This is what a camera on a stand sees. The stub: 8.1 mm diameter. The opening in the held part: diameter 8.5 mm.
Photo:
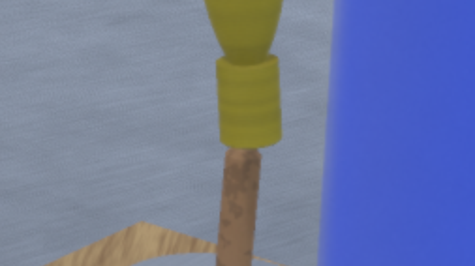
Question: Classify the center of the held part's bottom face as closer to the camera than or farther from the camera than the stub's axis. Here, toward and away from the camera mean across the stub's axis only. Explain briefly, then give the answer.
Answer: Leading end at (251, 139), stub at (244, 148)
Gap along the axis ≈ 11.1 mm
Pushed straight on, it lands at (246, 189)
Its miss has a component of 41.5 px closer to the camera
Scale that way ≈ 1.55 px/mm
Offset = 41.5 / 1.55 = 26.8 mm
Final answer: closer
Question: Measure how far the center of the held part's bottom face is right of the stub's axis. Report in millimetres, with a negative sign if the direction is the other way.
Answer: +1.3
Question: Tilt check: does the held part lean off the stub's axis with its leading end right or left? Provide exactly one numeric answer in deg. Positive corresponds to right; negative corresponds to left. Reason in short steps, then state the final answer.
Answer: Leading end at (251, 139)
20 mm back along its center line: (246, 45)
If it were straight, that would be at (259, 45)
The difference has a component of 13.3 px left
At about 4.96 px/mm, that's 13.3 / 4.96 = 2.7 mm
Its back end leans asin(2.7 / 20) = 8° that way, so its leading end points right
Final answer: +8
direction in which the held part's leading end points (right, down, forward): [0.06, 0.93, 0.37]
